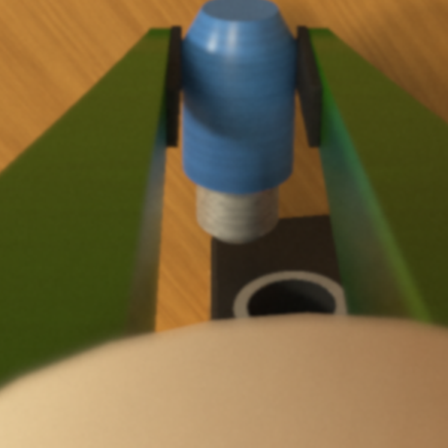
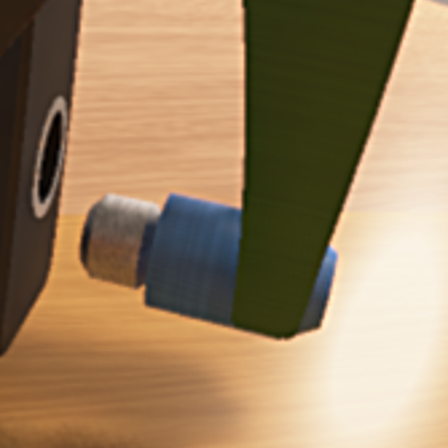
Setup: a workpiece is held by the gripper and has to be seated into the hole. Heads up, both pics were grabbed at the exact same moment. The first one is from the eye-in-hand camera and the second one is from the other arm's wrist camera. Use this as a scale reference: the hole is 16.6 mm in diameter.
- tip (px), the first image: [237, 226]
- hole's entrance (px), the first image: [291, 305]
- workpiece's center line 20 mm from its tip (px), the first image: [238, 137]
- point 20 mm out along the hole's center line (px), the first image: [285, 210]
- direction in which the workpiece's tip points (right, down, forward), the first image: [-0.01, 0.94, 0.34]
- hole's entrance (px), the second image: [50, 157]
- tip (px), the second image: [88, 233]
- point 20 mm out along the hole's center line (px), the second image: [163, 180]
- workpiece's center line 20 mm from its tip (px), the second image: [190, 257]
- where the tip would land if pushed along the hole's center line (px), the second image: [52, 225]
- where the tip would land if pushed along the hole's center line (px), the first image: [239, 257]
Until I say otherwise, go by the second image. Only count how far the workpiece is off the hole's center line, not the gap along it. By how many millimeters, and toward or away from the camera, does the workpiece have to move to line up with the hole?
15 mm toward the camera.
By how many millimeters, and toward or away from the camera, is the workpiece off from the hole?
15 mm away from the camera.
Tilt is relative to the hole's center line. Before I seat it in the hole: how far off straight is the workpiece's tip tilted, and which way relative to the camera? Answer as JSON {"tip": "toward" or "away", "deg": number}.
{"tip": "away", "deg": 4.9}
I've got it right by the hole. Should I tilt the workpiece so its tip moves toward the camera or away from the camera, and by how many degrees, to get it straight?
Tip toward the camera, 4.9°
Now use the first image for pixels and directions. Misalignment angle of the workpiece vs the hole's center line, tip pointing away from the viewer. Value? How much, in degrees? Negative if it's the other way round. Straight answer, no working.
+1.5
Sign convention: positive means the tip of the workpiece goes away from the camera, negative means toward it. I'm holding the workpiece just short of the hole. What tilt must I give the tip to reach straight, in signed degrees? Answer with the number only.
-1.5
